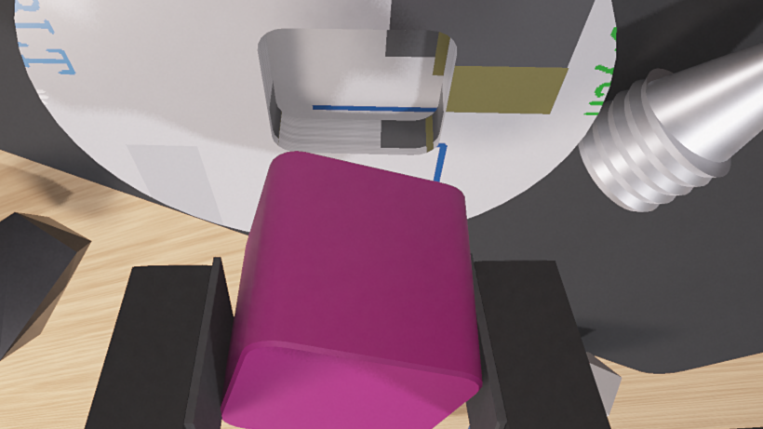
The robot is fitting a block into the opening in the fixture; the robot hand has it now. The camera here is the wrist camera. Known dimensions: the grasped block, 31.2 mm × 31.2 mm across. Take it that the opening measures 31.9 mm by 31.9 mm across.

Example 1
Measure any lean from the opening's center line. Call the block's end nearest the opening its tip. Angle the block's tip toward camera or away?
toward
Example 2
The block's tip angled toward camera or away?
away
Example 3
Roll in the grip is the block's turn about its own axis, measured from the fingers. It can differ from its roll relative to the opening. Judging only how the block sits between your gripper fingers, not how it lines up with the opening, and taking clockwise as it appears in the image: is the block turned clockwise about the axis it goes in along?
Yes
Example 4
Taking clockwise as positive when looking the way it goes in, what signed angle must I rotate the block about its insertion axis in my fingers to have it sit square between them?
-17°
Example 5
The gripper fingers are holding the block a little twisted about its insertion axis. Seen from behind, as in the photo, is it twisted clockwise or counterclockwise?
Clockwise
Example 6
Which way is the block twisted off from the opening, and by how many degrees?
Clockwise, 16°
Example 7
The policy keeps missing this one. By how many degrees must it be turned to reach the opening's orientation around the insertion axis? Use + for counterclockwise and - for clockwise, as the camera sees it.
16°
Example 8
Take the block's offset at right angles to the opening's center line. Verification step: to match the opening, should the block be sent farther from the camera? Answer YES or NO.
NO
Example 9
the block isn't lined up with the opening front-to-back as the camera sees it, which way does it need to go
forward, toward the camera
